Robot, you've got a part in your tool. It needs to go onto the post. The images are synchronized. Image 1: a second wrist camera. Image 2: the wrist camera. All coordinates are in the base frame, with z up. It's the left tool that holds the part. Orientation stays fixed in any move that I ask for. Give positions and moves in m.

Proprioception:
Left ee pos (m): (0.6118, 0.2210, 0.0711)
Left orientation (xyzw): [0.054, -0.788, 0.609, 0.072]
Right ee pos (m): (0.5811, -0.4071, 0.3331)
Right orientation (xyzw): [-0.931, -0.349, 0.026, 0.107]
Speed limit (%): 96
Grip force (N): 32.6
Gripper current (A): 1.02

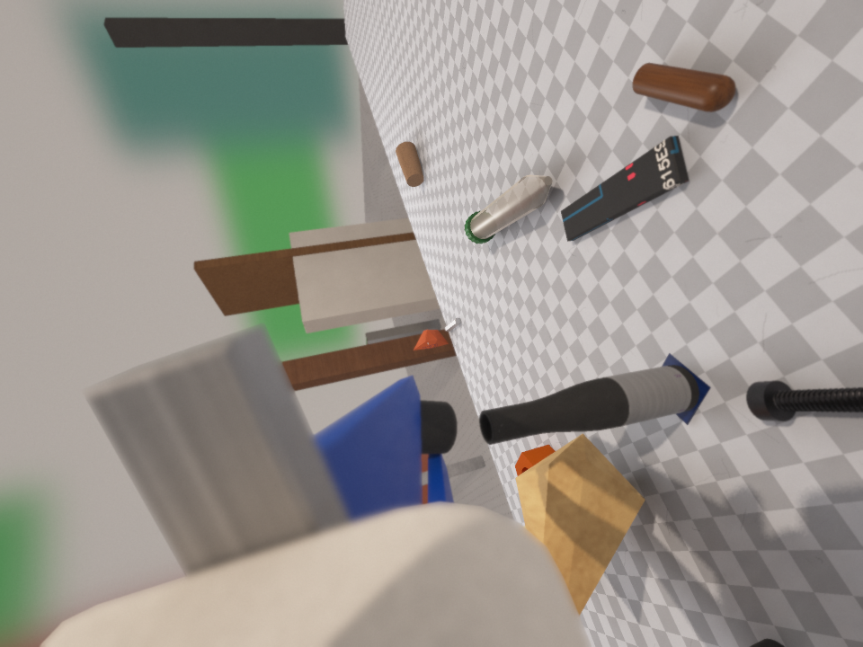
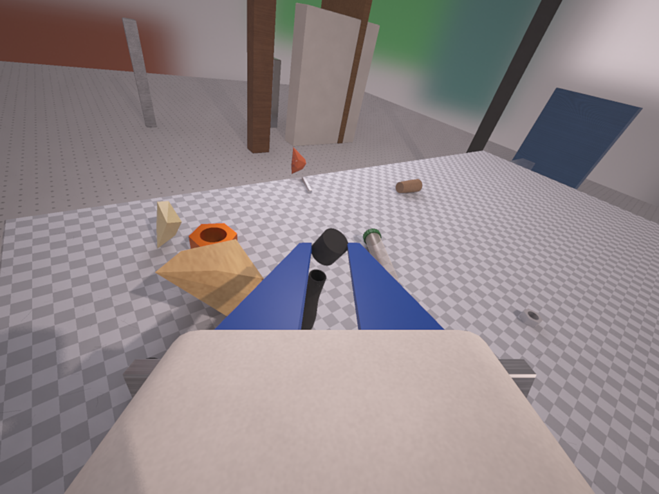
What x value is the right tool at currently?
0.5811 m

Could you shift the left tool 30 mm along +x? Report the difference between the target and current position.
(0.0300, 0.0000, 0.0000)
